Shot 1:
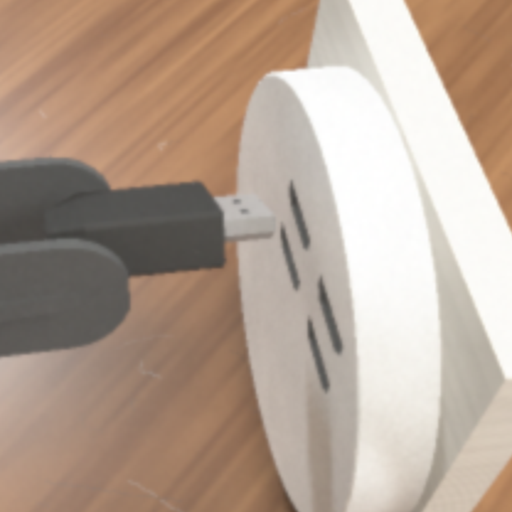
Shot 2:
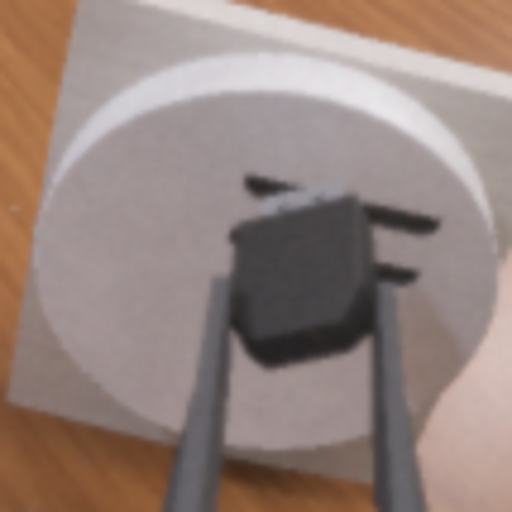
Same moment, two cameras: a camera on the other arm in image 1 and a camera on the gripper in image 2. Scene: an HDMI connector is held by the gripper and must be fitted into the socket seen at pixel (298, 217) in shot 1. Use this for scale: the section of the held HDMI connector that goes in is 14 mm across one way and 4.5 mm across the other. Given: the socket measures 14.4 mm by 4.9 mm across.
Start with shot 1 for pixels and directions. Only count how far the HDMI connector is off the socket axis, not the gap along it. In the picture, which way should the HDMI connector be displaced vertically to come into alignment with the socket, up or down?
Down
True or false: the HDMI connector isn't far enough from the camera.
True
